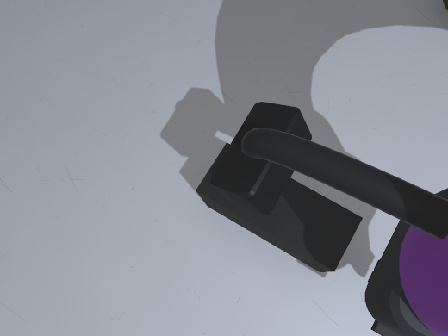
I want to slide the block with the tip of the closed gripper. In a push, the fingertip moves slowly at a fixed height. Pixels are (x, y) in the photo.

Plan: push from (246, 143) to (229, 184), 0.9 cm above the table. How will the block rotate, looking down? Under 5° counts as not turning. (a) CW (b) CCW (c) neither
b
